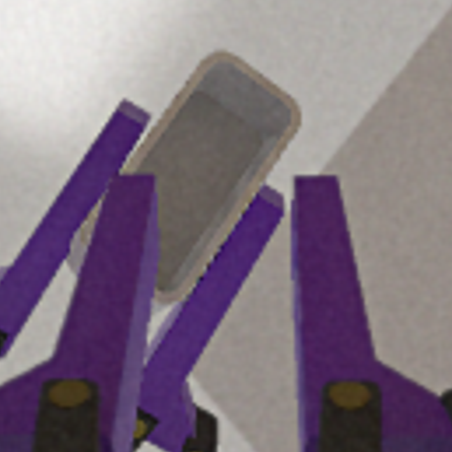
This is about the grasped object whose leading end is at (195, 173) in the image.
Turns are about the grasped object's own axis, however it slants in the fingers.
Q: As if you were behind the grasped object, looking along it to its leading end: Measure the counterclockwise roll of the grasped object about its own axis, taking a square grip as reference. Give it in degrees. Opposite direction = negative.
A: +5.1

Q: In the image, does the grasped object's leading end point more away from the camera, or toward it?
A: Toward
